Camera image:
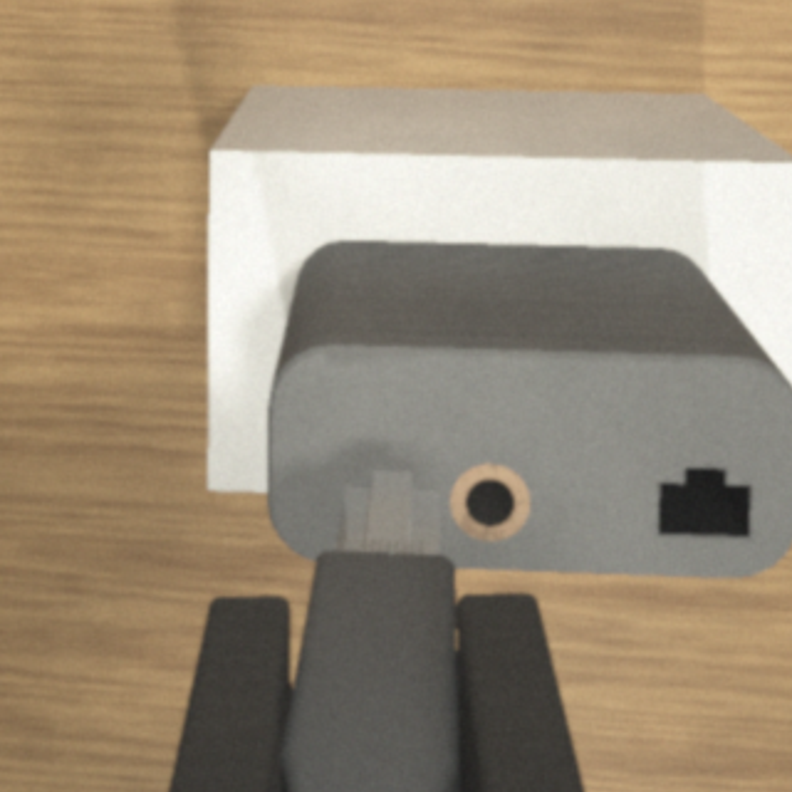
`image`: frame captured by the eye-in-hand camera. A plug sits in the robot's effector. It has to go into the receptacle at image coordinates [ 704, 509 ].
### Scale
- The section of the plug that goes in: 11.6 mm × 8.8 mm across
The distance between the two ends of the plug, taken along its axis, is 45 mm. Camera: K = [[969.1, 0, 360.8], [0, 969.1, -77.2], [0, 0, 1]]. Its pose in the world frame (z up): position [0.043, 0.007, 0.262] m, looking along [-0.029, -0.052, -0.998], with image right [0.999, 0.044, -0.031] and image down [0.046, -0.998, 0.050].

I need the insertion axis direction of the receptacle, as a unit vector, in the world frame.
[0.00, 0.00, -1.00]
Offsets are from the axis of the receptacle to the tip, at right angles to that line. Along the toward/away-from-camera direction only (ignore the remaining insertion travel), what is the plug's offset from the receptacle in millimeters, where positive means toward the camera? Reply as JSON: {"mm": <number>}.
{"mm": 15.7}
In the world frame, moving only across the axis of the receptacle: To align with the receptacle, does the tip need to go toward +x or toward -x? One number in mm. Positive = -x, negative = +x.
-41.6
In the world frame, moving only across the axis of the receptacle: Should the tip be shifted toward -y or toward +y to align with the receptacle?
-y
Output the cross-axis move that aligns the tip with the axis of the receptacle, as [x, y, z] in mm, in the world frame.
[41.6, -3.7, 0.0]
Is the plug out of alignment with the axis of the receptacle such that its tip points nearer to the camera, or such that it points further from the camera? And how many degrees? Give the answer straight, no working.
1 deg further
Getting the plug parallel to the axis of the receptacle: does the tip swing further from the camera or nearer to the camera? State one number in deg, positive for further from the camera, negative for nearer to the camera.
-1
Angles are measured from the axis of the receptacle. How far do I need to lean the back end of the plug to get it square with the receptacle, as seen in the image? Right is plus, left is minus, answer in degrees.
3°
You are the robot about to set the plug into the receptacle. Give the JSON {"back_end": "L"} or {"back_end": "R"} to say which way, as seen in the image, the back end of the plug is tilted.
{"back_end": "L"}
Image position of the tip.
(392, 512)
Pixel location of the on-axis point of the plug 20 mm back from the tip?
(383, 639)
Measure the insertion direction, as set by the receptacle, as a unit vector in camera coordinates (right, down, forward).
[0.03, -0.05, 1.00]
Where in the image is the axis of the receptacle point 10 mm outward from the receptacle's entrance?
(730, 563)
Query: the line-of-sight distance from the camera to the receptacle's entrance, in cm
15.7 cm
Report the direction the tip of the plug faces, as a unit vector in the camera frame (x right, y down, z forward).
[0.08, -0.05, 1.00]
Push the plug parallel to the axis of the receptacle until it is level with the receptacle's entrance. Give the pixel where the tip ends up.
(392, 463)
